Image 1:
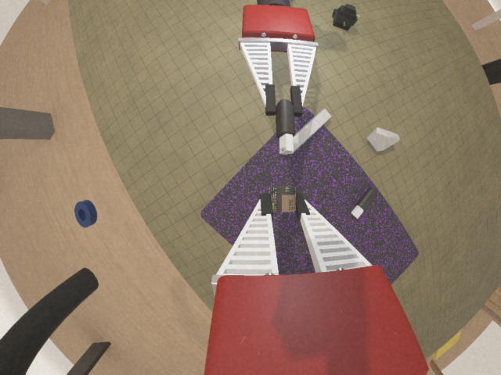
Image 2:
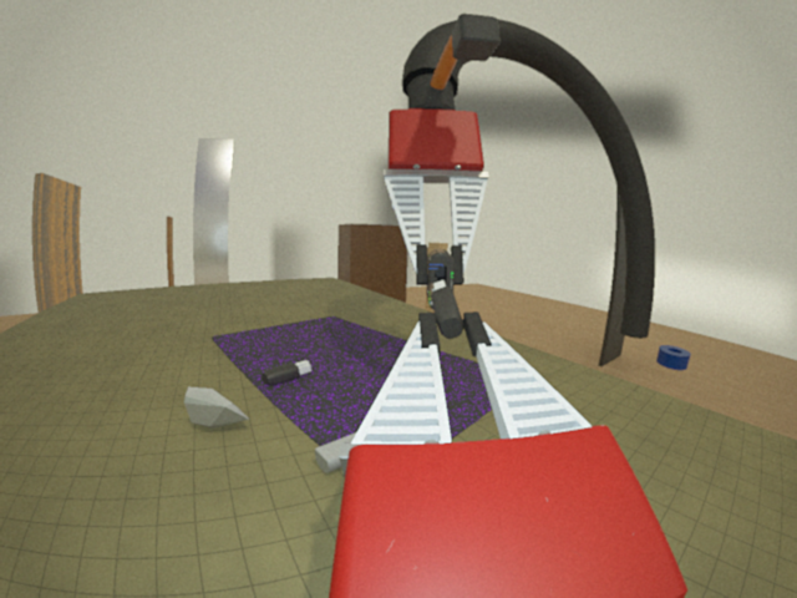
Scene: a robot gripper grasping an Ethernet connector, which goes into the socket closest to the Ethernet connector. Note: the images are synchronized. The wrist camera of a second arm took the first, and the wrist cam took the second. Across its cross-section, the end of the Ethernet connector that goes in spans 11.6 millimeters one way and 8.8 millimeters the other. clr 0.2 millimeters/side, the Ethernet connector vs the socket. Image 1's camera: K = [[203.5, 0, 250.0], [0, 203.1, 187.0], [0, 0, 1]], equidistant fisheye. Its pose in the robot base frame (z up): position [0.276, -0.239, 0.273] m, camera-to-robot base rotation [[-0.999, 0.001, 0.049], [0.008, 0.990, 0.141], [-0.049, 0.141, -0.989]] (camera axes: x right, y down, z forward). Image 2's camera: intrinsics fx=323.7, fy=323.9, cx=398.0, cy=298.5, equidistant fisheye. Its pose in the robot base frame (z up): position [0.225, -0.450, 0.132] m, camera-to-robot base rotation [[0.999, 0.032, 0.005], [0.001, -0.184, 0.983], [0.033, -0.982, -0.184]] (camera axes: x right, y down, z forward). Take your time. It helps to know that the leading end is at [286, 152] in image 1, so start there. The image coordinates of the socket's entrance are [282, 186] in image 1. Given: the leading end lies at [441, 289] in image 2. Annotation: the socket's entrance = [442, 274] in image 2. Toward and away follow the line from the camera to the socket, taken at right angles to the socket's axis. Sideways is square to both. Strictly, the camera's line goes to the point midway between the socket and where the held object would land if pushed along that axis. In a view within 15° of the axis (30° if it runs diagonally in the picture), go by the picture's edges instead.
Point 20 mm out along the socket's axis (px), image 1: [282, 161]
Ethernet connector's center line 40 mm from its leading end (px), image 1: [284, 111]
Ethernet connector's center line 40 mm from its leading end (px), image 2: [449, 320]
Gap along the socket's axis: 28.4 mm
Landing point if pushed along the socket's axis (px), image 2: [436, 277]
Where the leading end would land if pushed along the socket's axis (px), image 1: [286, 186]
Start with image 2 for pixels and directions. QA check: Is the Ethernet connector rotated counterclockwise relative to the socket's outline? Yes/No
Yes
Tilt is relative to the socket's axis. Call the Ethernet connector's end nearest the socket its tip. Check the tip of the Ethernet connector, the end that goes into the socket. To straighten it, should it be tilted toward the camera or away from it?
Away from it
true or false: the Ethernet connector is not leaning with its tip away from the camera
true
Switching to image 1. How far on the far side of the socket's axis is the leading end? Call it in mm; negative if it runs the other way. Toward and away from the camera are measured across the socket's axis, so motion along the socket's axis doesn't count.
3.1
